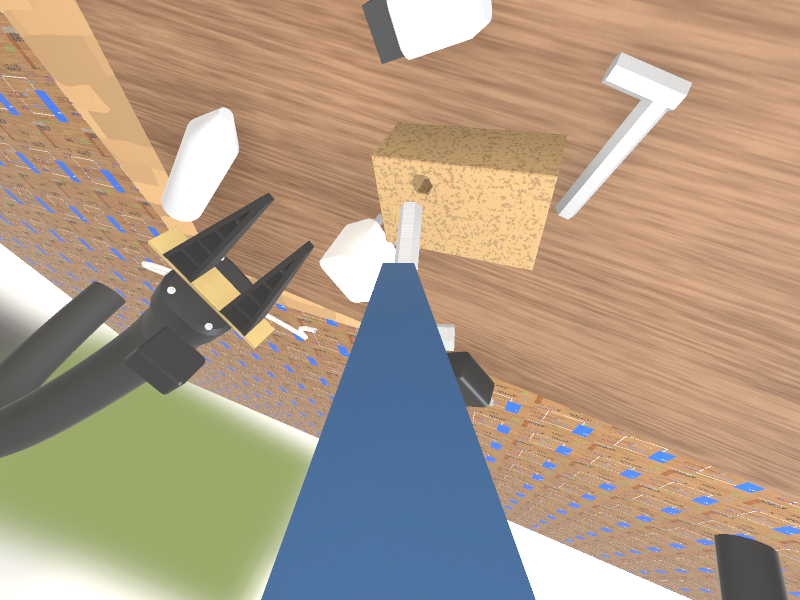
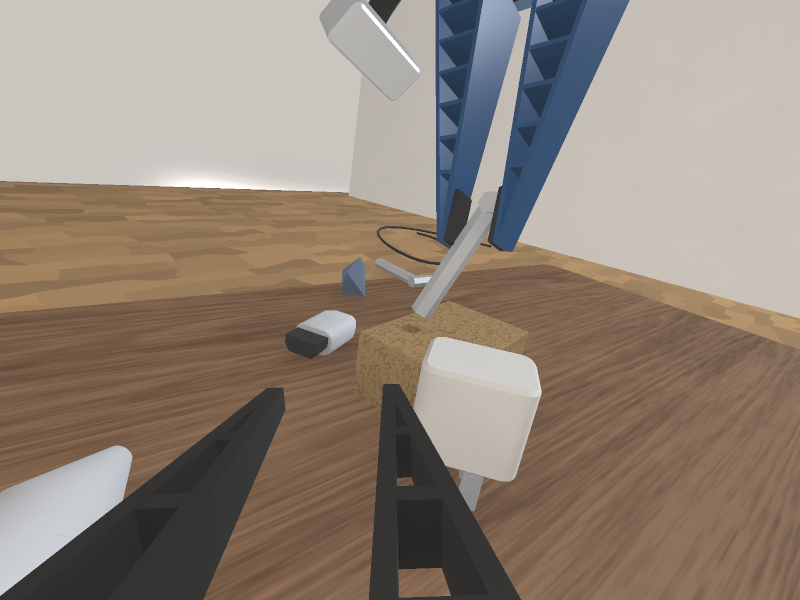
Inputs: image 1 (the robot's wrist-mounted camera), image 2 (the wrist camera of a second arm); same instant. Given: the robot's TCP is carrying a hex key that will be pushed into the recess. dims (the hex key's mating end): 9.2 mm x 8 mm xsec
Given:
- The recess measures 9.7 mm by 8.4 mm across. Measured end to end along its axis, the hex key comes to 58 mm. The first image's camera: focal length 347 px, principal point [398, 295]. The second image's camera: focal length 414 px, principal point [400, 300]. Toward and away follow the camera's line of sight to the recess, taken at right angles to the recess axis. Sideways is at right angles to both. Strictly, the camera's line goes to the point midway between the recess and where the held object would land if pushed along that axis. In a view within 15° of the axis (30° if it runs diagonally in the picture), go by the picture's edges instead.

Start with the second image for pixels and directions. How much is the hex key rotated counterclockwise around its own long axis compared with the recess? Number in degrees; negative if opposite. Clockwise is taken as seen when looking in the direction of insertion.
0

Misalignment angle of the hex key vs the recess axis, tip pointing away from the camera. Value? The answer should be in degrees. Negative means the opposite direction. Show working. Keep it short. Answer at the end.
If it were straight, the hex key would be seen about 69° from end-on
It's seen about 73° from end-on
Its back end leans 73 - 69 = 4° away from the camera, so its tip points toward the camera
Answer: -4
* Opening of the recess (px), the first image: [421, 184]
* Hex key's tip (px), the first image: [411, 206]
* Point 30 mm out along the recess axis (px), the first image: [392, 231]
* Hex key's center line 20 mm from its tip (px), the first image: [407, 250]
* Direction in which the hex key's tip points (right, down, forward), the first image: [0.09, -0.93, 0.37]
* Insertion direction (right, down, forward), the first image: [0.38, -0.74, 0.56]
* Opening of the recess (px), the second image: [409, 328]
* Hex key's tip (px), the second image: [419, 313]
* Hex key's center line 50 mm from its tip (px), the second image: [487, 213]
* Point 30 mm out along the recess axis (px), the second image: [421, 263]
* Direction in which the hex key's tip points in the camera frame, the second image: [-0.52, 0.80, 0.29]
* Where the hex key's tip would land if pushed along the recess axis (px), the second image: [416, 332]
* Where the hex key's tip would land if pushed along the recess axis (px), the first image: [419, 194]
